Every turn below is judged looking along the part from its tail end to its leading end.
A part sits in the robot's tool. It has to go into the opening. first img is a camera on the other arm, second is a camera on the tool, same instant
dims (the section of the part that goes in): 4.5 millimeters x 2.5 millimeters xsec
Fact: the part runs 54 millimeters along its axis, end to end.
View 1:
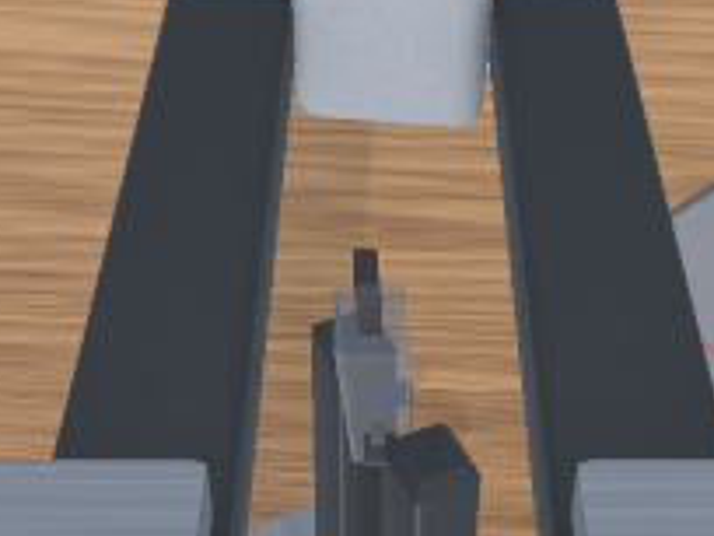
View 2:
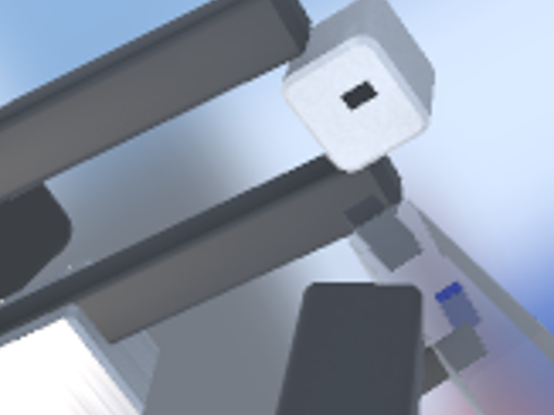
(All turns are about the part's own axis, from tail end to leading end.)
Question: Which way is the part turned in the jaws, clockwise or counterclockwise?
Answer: counterclockwise
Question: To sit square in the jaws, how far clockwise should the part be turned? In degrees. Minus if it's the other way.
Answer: 28
